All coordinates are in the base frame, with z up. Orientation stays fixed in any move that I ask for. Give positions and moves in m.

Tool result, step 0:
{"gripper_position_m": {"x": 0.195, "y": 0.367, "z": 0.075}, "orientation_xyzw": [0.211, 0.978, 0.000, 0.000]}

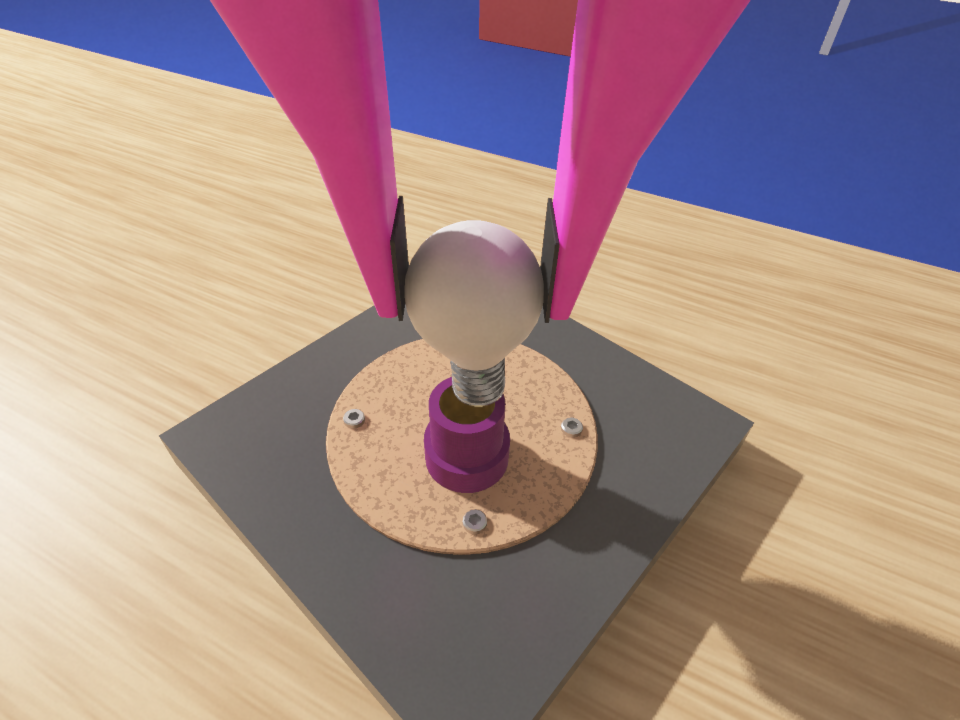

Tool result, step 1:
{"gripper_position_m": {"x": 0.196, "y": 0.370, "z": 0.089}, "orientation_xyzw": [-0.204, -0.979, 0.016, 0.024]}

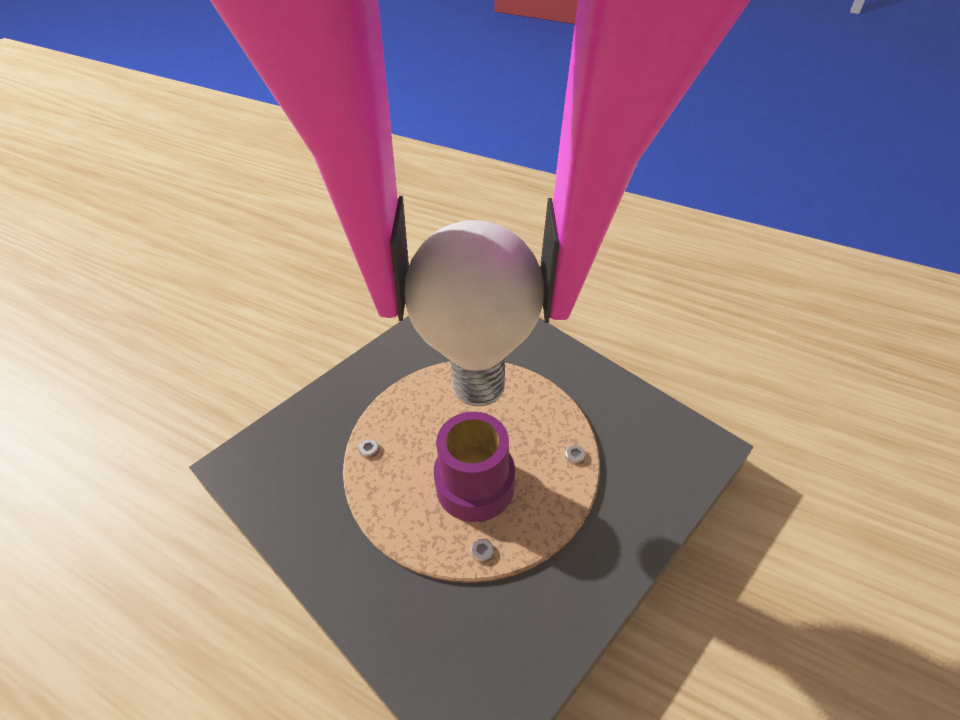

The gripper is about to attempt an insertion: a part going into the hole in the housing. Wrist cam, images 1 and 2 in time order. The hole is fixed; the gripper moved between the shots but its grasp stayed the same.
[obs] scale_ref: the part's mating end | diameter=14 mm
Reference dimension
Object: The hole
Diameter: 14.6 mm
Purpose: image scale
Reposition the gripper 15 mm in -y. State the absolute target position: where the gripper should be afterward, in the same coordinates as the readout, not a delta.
{"x": 0.196, "y": 0.355, "z": 0.089}
